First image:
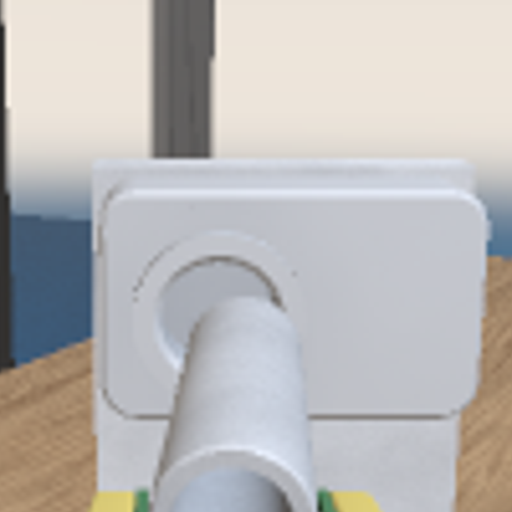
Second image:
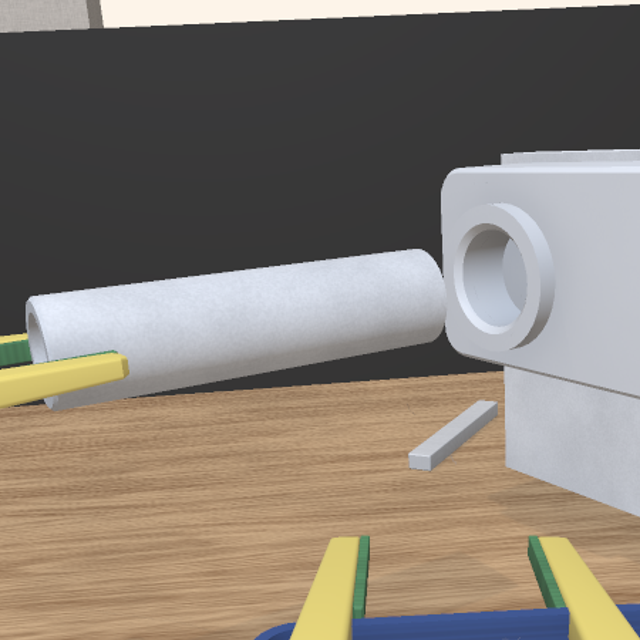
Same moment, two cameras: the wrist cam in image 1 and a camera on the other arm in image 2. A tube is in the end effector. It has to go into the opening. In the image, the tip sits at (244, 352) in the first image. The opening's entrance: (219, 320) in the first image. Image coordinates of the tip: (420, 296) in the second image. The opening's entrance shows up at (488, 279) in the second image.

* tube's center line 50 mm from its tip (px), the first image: (239, 419)
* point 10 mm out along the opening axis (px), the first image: (220, 330)
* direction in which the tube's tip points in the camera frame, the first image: [0.08, -0.25, 0.97]
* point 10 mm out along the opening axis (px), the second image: (463, 283)
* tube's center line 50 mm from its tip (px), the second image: (255, 321)
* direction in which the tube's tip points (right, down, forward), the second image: [0.85, -0.20, 0.48]
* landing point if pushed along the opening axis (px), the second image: (498, 282)
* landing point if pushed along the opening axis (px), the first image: (236, 322)
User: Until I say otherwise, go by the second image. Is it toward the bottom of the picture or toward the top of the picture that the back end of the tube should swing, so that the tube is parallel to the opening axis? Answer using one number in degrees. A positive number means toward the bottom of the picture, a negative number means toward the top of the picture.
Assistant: 1
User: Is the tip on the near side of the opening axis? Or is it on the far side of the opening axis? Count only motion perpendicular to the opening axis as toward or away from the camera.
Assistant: near side
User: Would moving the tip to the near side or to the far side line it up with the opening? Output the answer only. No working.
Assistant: far side
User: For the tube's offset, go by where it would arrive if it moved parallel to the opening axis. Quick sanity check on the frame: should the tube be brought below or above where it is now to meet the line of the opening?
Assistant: Above
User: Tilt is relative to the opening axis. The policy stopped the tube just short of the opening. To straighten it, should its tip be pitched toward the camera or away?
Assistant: Its tip should be pitched away from the camera.
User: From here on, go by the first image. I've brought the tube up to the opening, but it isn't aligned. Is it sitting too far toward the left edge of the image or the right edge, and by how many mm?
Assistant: The right edge, 4.5 mm
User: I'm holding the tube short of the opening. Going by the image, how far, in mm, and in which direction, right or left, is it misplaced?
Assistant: 4.5 mm, right
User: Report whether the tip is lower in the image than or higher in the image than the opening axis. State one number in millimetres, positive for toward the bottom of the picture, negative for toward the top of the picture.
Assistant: 0.4
